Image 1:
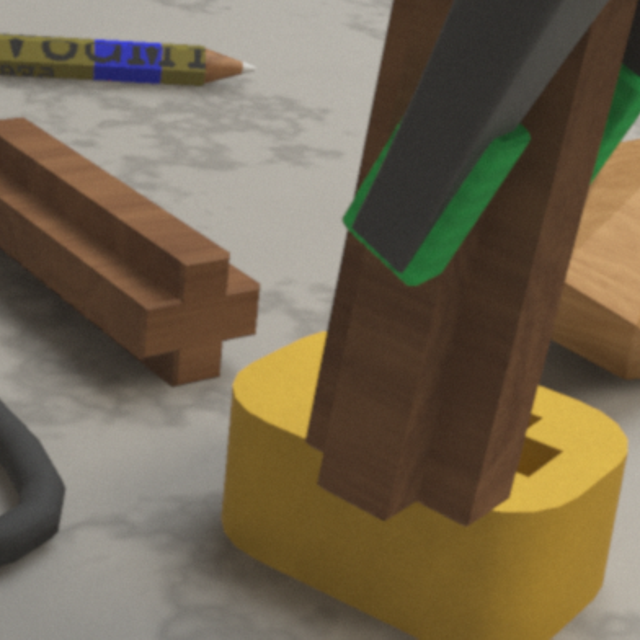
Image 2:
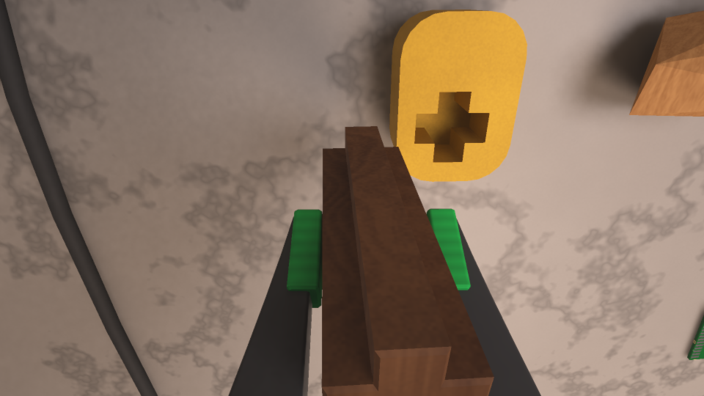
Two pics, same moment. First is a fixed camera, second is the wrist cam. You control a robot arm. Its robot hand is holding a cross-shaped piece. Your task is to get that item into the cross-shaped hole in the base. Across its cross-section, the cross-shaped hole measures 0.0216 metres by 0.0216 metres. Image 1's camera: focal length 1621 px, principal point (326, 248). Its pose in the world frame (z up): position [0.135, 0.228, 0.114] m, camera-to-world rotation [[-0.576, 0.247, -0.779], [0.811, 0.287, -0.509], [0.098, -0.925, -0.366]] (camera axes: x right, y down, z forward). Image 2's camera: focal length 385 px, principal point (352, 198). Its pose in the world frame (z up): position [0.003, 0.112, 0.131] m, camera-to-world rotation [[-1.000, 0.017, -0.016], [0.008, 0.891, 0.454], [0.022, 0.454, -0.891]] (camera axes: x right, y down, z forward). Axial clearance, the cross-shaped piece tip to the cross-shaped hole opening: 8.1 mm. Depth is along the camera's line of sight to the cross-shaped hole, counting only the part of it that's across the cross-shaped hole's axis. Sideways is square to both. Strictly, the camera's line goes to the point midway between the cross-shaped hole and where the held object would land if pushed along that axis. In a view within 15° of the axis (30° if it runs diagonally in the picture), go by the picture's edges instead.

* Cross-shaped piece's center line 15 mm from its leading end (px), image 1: (433, 351)
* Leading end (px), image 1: (405, 474)
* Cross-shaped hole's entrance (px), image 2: (451, 128)
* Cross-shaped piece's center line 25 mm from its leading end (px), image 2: (369, 207)
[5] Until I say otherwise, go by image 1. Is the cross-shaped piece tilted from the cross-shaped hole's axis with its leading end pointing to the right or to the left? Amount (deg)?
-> Left, 5 degrees
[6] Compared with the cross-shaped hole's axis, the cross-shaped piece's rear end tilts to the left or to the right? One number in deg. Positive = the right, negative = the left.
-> 5
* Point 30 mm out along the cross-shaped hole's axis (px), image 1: (503, 210)
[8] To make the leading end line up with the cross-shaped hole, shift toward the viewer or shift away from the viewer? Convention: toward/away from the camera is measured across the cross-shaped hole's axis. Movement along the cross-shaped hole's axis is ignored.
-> Away
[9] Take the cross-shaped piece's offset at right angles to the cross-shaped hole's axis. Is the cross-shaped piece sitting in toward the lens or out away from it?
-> in
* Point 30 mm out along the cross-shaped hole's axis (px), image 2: (484, 166)
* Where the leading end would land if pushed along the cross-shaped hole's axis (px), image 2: (359, 151)
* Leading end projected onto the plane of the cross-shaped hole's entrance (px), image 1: (396, 538)
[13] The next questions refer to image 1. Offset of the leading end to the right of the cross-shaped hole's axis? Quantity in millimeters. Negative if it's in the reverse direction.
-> -6.9
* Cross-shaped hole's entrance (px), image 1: (470, 433)
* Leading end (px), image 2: (360, 161)
